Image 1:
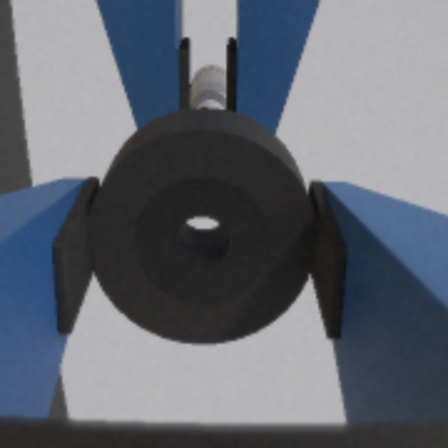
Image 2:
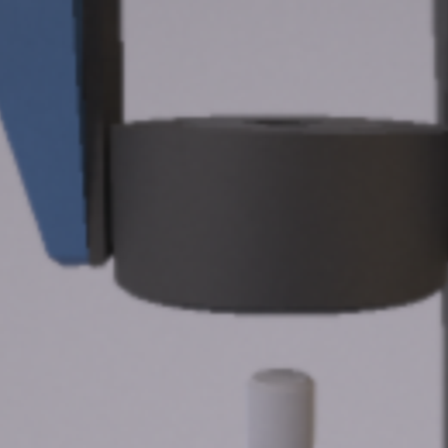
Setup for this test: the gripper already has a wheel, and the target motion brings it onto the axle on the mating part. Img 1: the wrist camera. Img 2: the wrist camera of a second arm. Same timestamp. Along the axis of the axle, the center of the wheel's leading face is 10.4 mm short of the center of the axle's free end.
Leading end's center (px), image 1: x=204, y=207
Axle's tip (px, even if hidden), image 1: x=205, y=188
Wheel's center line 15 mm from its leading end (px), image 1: x=201, y=239
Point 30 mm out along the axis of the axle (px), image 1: x=201, y=250
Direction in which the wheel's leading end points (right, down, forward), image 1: [0.01, -0.34, 0.94]
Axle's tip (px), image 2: x=280, y=376
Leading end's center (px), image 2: x=281, y=280
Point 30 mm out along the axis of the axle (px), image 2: x=282, y=92
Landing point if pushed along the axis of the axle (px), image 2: x=280, y=376
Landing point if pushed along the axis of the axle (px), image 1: x=205, y=188
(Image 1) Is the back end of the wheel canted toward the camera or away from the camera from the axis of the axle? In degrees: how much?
0°
